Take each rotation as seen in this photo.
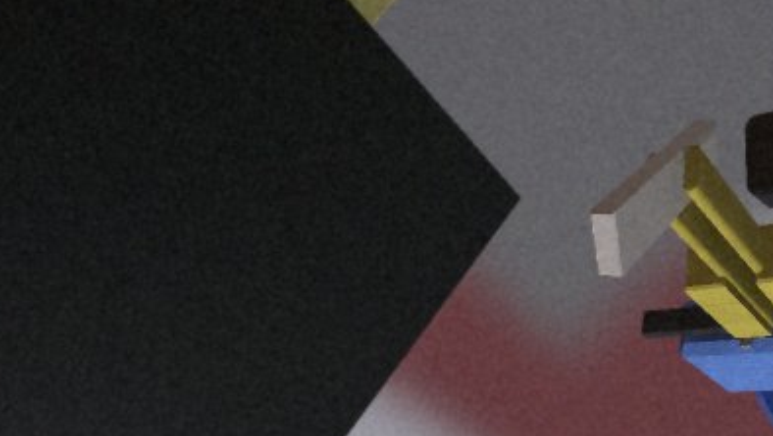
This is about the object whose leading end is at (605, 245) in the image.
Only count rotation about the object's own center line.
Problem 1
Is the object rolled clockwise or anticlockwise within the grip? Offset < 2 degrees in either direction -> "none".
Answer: clockwise
